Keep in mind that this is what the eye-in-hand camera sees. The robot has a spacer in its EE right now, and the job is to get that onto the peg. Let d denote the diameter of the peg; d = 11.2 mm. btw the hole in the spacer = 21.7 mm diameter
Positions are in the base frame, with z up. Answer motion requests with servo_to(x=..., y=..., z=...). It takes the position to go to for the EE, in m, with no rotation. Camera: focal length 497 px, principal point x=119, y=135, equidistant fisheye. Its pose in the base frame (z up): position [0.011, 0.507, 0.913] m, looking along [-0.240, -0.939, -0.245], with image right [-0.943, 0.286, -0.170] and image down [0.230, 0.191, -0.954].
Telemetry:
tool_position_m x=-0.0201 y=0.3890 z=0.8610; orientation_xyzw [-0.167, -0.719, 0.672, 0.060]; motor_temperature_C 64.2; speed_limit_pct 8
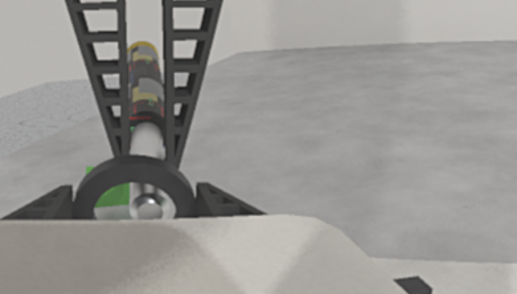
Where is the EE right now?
x=-0.0201 y=0.3890 z=0.8610
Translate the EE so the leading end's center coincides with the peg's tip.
servo_to(x=-0.0246, y=0.3869, z=0.8573)
